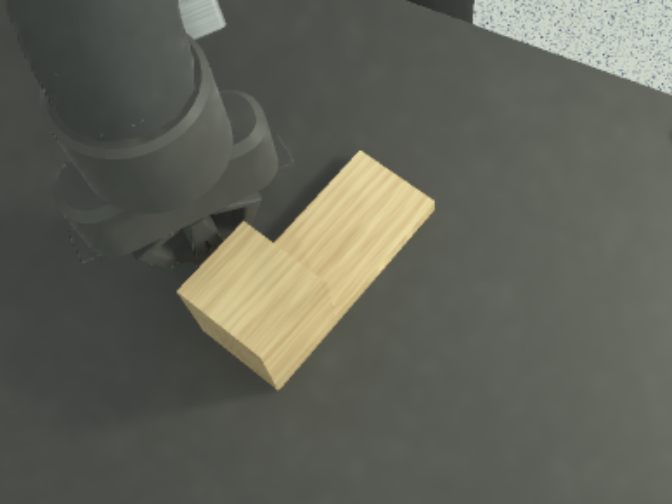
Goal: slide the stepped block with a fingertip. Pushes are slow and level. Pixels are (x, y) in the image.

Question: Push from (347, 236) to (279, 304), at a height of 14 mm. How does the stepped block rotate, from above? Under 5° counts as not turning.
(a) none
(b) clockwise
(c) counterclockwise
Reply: a
